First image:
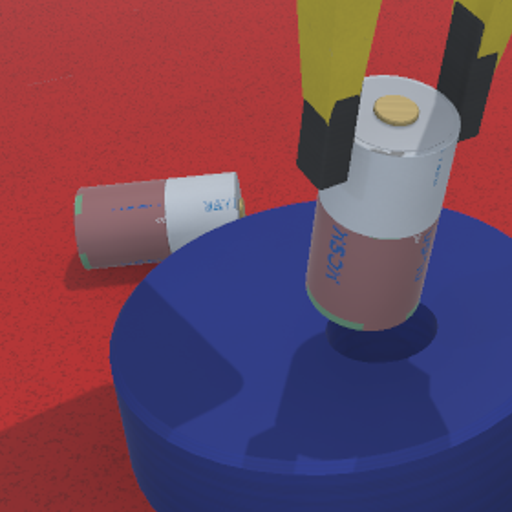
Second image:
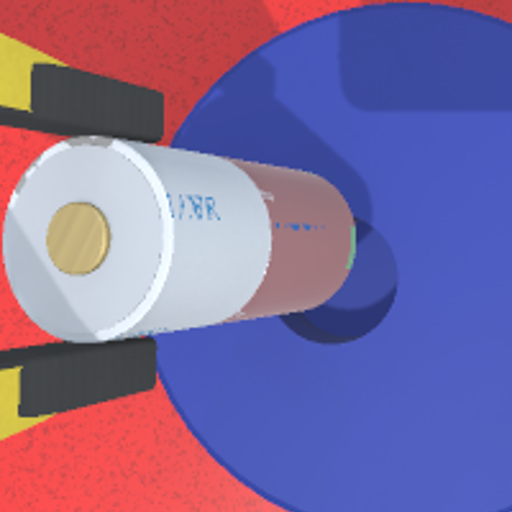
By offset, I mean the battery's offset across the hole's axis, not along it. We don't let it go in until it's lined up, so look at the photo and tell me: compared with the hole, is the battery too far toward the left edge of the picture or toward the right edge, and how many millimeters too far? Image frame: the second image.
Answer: Toward the left edge, 4.2 mm
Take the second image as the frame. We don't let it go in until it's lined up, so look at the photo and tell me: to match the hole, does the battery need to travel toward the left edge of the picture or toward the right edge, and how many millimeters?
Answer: Toward the right edge, 4.2 mm
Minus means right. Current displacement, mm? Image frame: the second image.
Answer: 4.2 mm
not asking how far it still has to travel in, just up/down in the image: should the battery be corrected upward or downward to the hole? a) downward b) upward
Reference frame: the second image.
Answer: a
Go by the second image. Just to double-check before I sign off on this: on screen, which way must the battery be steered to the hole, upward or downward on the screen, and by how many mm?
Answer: Downward, 7.0 mm
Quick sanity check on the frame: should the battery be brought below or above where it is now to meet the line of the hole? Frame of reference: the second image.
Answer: Below
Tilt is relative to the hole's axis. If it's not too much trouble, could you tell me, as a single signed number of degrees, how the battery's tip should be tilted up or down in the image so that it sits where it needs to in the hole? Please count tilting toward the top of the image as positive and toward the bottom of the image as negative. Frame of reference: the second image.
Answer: -2°
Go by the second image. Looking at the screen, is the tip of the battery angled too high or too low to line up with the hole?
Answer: Too high
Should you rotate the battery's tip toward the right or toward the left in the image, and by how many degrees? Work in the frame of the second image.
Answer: Toward the left, 17°
